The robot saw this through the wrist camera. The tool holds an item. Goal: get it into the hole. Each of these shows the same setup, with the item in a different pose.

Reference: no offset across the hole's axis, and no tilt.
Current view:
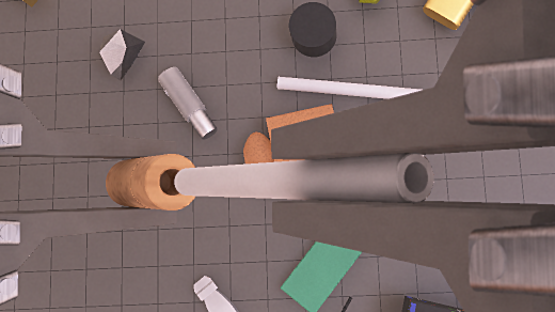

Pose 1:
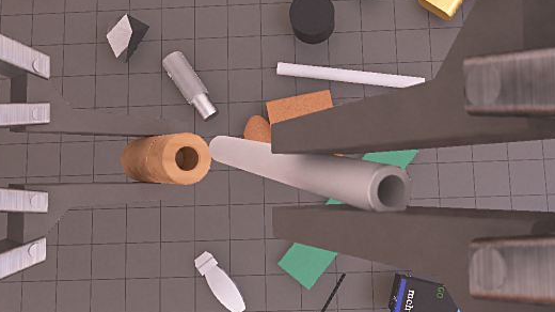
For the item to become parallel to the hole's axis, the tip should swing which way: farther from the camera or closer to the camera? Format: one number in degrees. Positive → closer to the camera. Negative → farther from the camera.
10

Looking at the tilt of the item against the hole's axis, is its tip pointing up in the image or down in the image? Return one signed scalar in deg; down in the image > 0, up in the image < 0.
-5

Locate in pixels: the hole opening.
(187,158)

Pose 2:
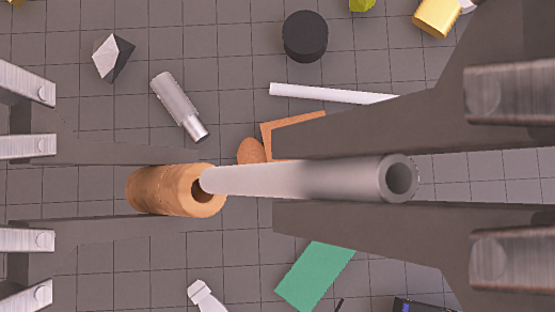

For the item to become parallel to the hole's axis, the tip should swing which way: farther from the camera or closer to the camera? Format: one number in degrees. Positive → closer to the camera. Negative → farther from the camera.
10

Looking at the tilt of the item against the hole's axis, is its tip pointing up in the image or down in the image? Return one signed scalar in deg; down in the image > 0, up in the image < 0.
0

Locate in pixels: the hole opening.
(203,190)

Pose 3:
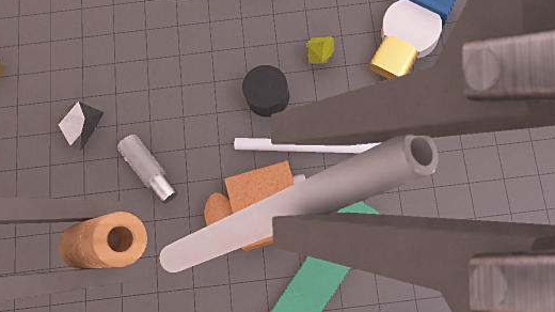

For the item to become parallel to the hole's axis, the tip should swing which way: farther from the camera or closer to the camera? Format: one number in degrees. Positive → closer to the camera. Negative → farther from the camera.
-3

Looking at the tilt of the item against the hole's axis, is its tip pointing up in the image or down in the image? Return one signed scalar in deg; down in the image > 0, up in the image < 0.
8

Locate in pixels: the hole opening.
(120,238)

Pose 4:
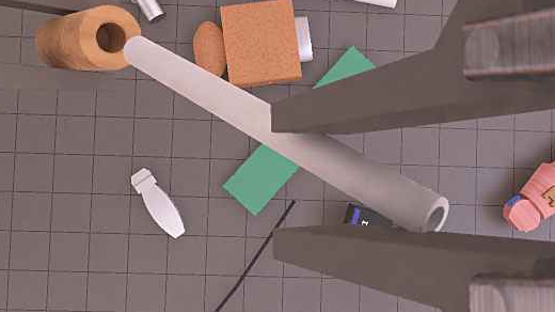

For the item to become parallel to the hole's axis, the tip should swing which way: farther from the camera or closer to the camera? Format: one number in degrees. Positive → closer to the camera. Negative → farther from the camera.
-7

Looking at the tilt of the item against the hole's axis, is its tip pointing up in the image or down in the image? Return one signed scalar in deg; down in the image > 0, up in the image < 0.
-19

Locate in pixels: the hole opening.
(112,37)

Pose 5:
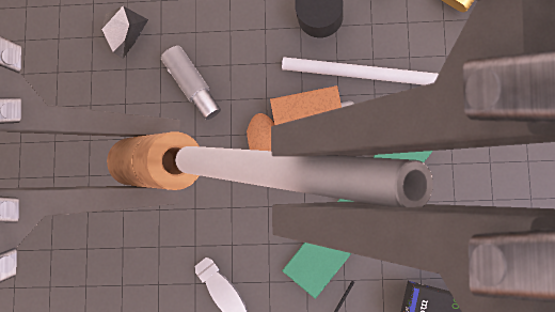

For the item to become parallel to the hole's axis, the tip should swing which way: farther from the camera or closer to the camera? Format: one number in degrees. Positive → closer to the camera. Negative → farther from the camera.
0

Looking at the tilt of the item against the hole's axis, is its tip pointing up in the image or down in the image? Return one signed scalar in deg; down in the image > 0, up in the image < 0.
-3

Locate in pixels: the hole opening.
(176,160)

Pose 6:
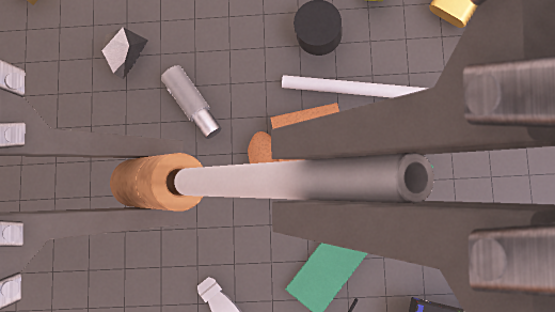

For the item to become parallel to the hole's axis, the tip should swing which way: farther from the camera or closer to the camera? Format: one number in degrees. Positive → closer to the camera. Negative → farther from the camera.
0

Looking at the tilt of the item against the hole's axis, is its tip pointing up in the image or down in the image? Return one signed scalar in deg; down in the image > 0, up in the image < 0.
0

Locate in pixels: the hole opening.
(180,182)

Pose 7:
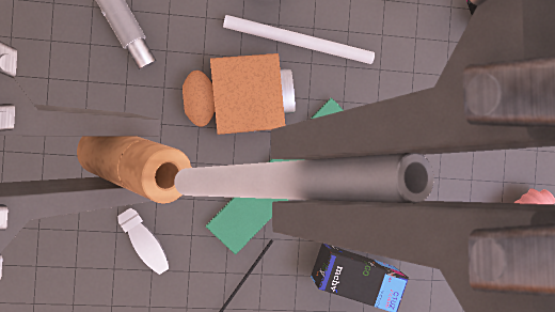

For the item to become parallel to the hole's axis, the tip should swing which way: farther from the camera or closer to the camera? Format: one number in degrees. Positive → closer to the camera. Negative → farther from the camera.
15

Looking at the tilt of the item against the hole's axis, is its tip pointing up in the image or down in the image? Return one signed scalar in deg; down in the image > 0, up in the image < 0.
8

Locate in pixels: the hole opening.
(168,176)
